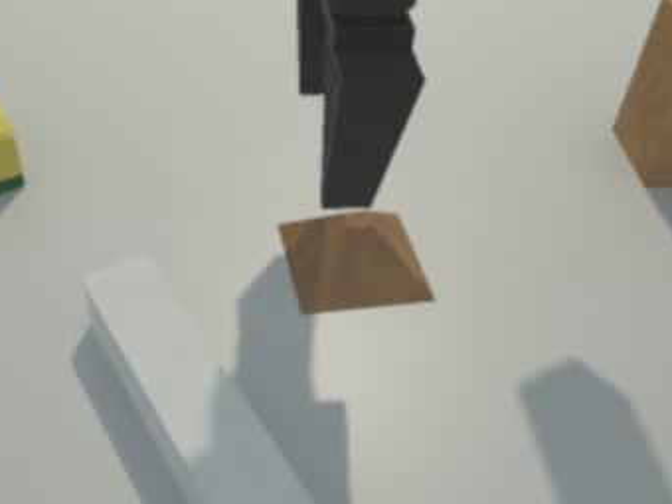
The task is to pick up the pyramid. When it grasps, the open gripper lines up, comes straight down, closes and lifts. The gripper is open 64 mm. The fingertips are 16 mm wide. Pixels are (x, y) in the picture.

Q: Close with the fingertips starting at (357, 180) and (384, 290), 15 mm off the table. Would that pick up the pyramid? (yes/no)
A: no
